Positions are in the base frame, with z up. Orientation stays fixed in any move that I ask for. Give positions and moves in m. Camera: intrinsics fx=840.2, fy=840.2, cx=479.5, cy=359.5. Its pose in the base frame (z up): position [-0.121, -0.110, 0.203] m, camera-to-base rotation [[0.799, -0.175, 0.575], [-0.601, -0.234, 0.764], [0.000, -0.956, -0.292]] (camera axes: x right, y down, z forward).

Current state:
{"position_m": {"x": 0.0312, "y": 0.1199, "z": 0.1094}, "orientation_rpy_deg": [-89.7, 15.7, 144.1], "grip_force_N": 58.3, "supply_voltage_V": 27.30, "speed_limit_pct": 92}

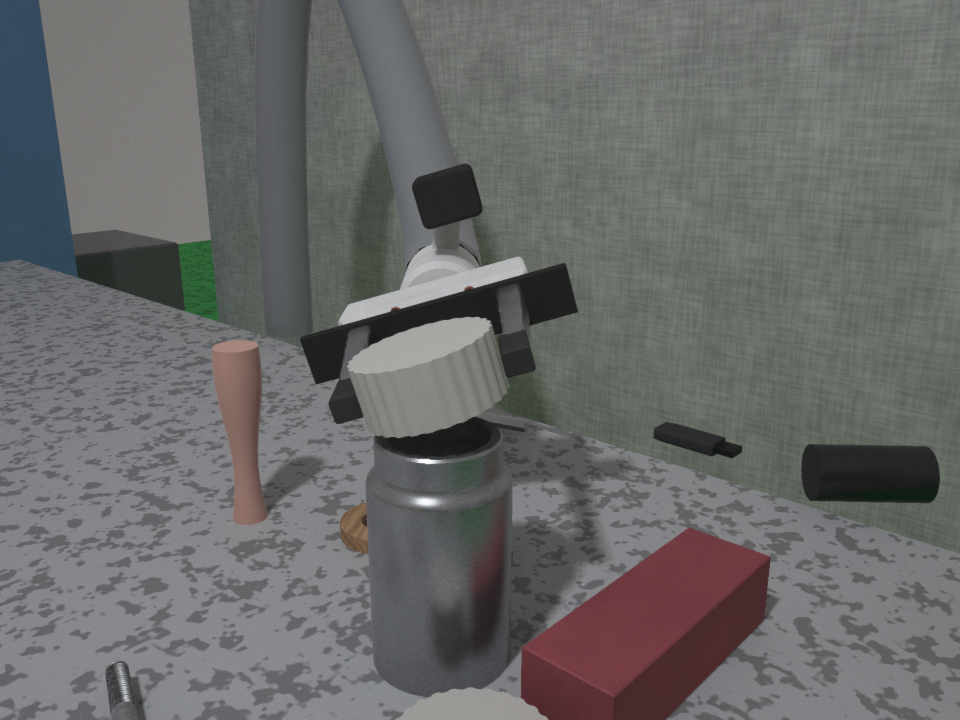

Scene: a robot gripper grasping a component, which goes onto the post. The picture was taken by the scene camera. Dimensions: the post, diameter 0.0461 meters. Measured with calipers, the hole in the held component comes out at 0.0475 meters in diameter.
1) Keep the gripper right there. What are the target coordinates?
{"x": 0.0312, "y": 0.1199, "z": 0.1094}
